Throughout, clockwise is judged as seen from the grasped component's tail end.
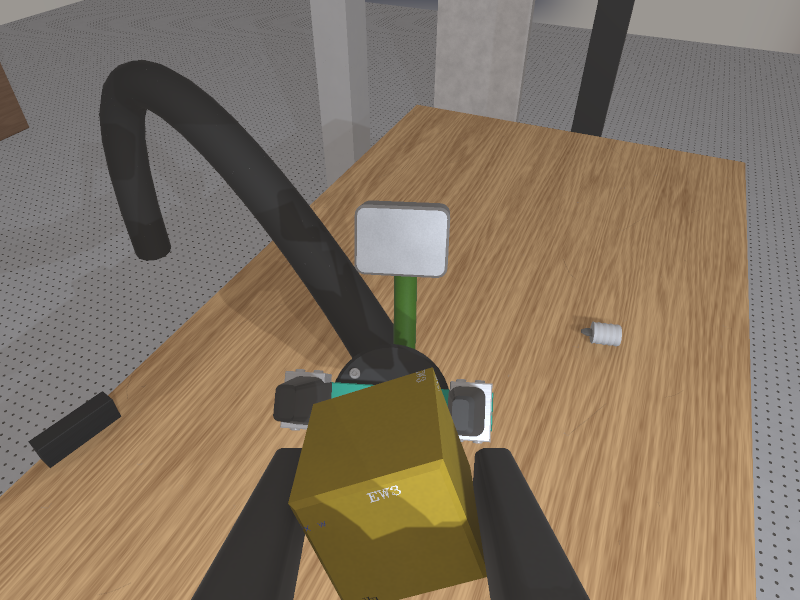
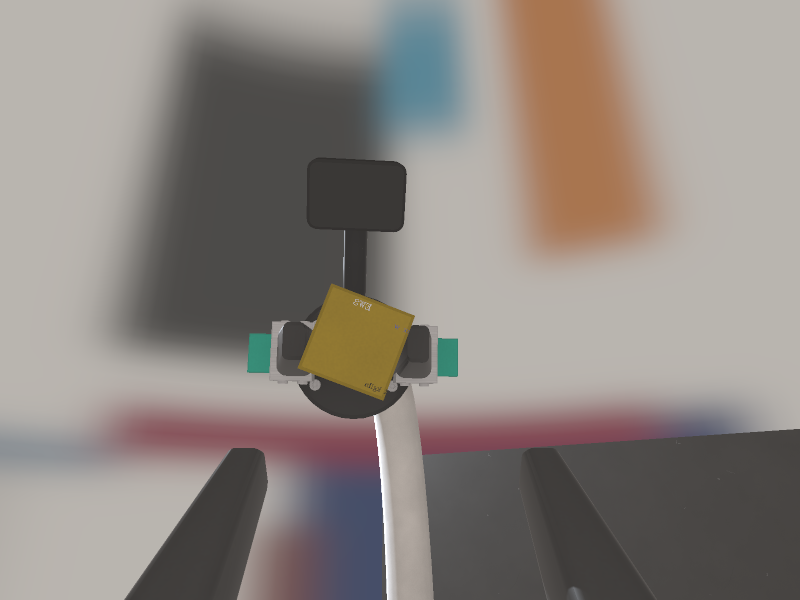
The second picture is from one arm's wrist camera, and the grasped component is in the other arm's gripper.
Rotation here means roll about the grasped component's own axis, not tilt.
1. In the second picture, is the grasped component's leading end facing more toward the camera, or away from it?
toward
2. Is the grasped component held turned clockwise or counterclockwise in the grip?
counterclockwise
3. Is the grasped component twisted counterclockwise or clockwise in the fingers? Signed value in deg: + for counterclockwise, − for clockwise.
19.5
